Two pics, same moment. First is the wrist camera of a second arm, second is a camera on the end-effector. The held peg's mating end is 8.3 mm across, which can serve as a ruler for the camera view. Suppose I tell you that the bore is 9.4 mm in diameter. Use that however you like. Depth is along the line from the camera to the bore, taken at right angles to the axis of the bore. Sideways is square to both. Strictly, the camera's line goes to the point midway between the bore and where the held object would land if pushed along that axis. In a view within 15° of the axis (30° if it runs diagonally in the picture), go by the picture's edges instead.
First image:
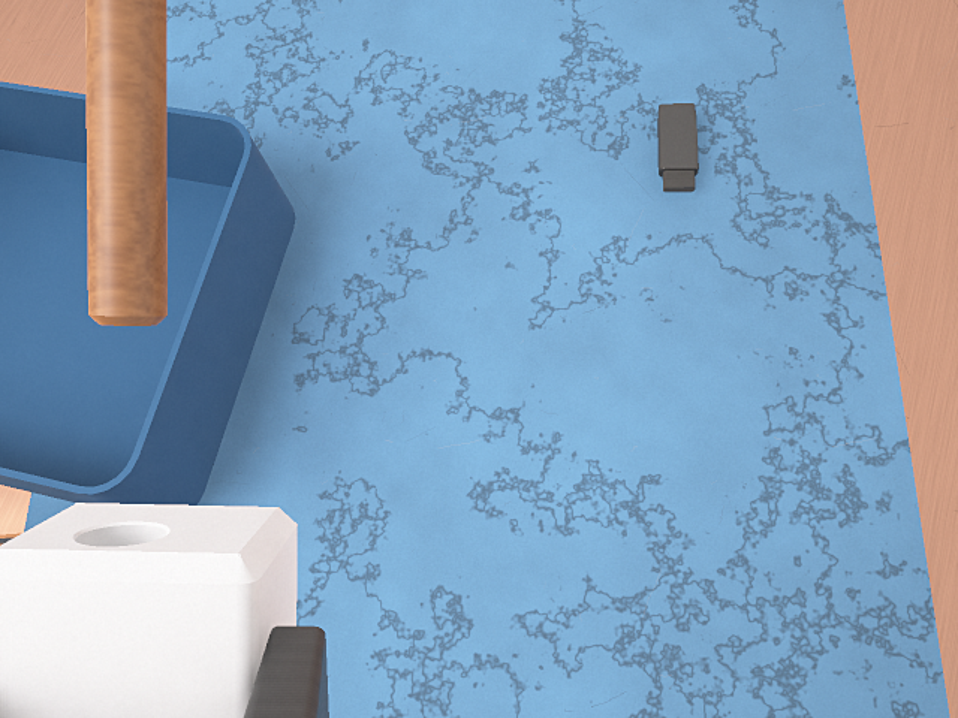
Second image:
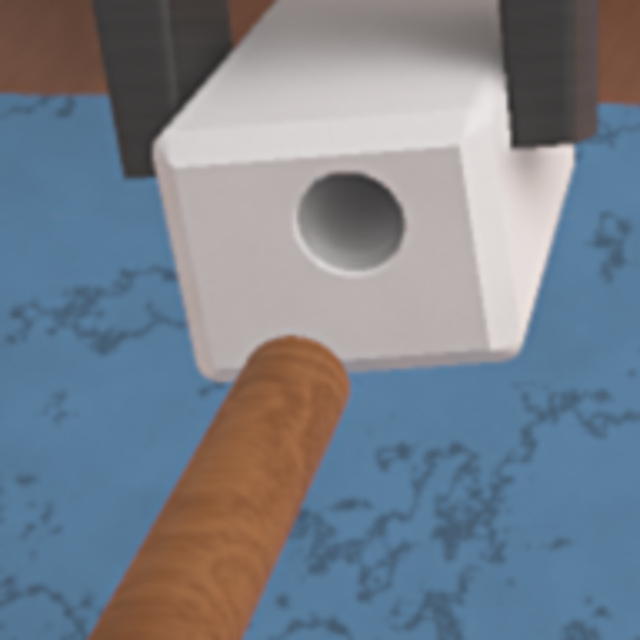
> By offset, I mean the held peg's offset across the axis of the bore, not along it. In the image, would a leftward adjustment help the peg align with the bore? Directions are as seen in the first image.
Yes
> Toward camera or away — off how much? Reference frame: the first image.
3.1 mm away from the camera.
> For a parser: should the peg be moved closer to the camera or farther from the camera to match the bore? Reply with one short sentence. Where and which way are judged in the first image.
It should be moved closer to the camera.
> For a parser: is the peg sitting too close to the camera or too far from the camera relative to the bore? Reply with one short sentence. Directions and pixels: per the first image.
It is too far from the camera.
